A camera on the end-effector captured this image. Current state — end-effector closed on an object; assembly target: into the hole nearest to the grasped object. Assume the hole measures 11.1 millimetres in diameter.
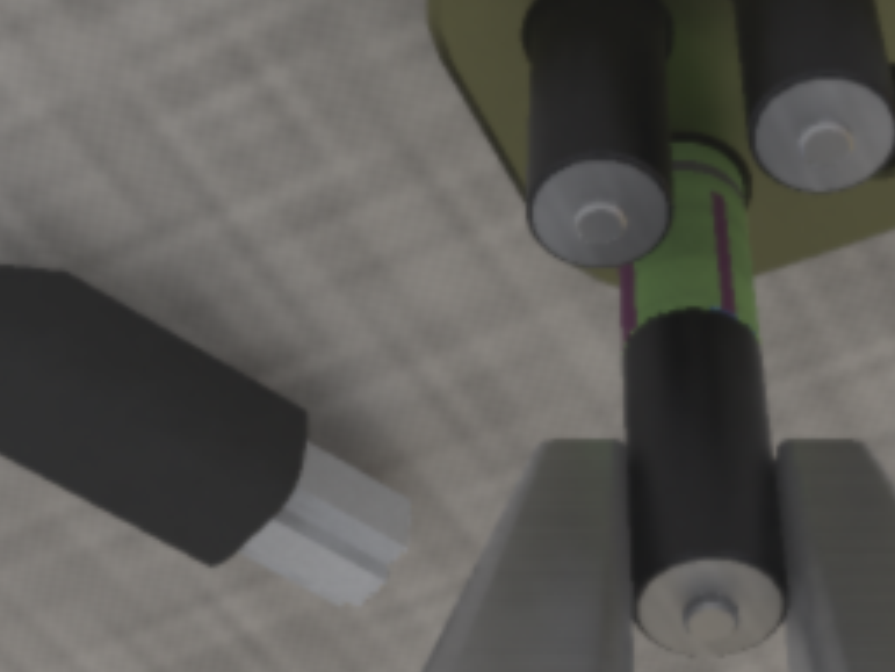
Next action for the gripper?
It's lined up and straight, so slide it straight in.
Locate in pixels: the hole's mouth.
(679, 189)
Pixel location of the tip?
(679, 190)
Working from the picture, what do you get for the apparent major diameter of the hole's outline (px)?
134 px
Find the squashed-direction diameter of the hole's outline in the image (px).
105 px
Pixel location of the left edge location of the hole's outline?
(613, 193)
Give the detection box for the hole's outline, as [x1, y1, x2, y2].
[613, 135, 746, 240]
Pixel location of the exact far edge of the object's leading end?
(682, 236)
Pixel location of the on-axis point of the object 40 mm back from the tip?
(706, 562)
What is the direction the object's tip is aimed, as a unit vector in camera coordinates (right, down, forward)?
[-0.01, -0.57, 0.82]
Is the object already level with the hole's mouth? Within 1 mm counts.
yes
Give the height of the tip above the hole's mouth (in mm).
0.2 mm
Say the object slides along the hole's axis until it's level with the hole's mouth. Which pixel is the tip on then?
(679, 188)
